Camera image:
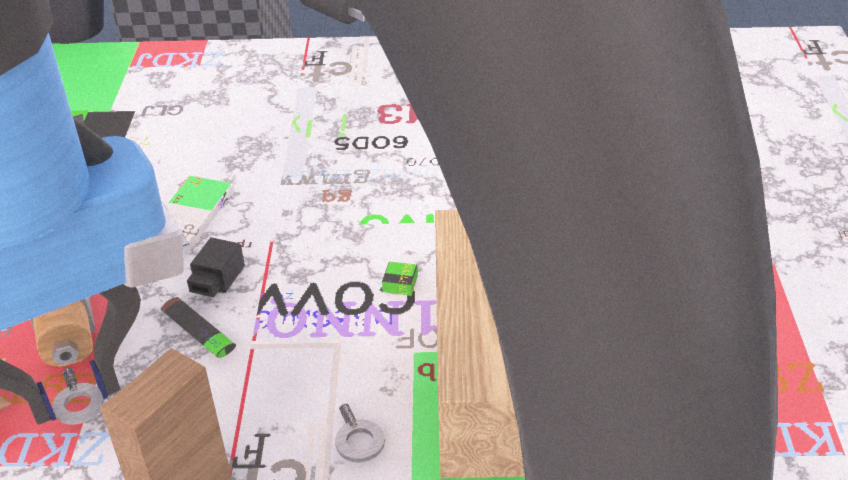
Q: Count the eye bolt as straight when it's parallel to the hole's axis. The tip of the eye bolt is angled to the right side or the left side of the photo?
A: It is angled to the left side.

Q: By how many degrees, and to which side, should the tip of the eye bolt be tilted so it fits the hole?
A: 6° to the right
